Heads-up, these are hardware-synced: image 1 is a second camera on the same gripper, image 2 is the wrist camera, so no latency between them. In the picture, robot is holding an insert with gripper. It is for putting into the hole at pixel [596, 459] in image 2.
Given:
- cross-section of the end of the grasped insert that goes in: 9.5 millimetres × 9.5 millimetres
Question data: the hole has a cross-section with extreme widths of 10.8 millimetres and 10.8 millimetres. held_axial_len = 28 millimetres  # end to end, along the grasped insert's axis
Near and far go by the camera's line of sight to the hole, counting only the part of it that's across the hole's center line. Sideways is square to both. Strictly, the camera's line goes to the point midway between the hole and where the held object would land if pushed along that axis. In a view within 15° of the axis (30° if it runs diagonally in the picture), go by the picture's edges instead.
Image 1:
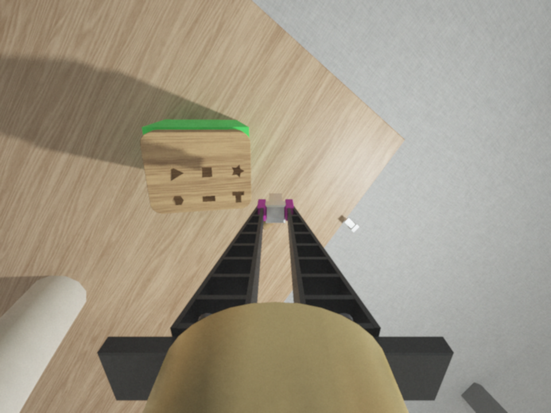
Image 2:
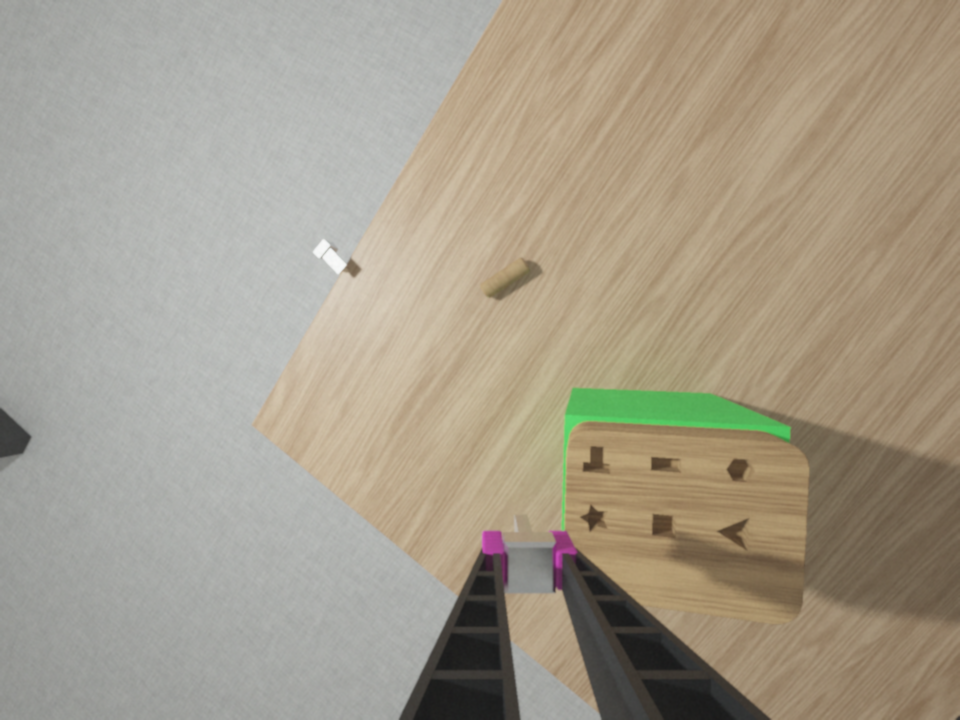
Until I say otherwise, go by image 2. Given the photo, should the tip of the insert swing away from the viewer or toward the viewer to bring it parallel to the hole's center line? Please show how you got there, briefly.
Tip at (520, 529)
20 mm back along its center line: (527, 556)
If it were straight, that would be at (510, 558)
The difference has a component of 5.2 px toward the viewer
At about 3.53 px/mm, that's 5.2 / 3.53 = 1.5 mm
Its rear end leans asin(1.5 / 20) = 4° that way, so its tip points away from the viewer
Final answer: toward

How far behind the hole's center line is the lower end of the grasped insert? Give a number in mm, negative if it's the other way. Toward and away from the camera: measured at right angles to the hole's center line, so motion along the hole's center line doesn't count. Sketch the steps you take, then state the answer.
Image 2: tip at (520, 529), hole at (596, 459)
Image 1: tip at (275, 199), hole at (238, 197)
Let g be the gap along the axis, d the offset away from image 2's camera, and s the offset to the right in image 2
s ≈ -22.3 mm
In image 2 it looks 20.7 mm out along the axis: 0.25 g + 0.94 d + 0.23 s = 20.7
In image 1 it looks 9.4 mm out along the axis: 0.34 g - 0.88 d - 0.33 s = 9.4
Solving: g = 45.7 mm, d = 15.3 mm
Final answer: 15.3

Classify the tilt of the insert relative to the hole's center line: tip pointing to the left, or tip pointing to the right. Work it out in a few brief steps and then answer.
Tip at (520, 529)
20 mm back along its center line: (527, 556)
If it were straight, that would be at (510, 558)
The difference has a component of 16.2 px to the right
At about 3.7 px/mm, that's 16.2 / 3.7 = 4.4 mm
Its rear end leans asin(4.4 / 20) = 13° that way, so its tip points to the left
Final answer: left
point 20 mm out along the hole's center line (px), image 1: (240, 204)
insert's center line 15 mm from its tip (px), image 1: (275, 207)
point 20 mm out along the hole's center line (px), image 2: (598, 473)
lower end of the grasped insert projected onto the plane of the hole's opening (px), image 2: (536, 484)
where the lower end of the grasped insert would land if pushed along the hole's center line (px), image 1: (264, 182)
